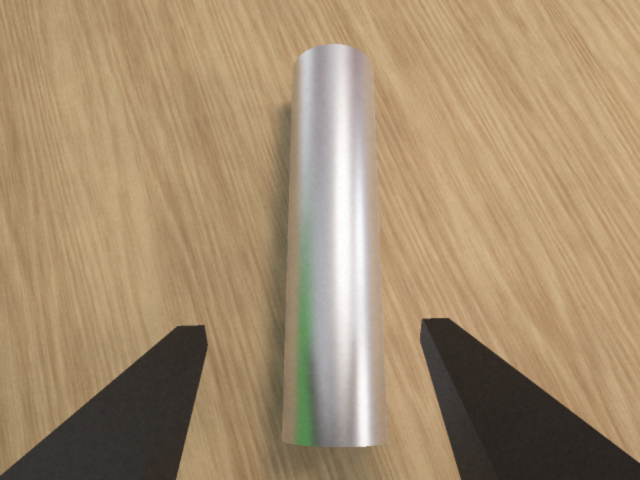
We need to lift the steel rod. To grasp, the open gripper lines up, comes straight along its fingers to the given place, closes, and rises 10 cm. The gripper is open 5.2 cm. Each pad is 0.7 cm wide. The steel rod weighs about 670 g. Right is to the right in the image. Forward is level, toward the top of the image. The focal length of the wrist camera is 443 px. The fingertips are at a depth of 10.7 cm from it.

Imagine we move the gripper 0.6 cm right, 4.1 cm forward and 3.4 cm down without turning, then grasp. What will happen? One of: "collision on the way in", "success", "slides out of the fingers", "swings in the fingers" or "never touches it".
success

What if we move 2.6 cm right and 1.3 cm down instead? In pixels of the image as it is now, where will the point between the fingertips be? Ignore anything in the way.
(411, 337)

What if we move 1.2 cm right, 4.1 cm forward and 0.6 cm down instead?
(355, 189)

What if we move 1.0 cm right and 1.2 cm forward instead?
(354, 283)

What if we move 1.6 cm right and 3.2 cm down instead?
(365, 343)
